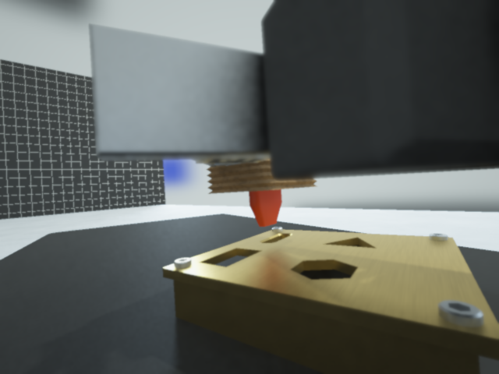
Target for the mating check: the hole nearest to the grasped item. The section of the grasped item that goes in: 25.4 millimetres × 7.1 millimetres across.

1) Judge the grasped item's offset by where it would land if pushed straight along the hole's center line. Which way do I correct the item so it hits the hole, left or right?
right
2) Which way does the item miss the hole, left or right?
left
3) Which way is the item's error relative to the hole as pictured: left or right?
Left
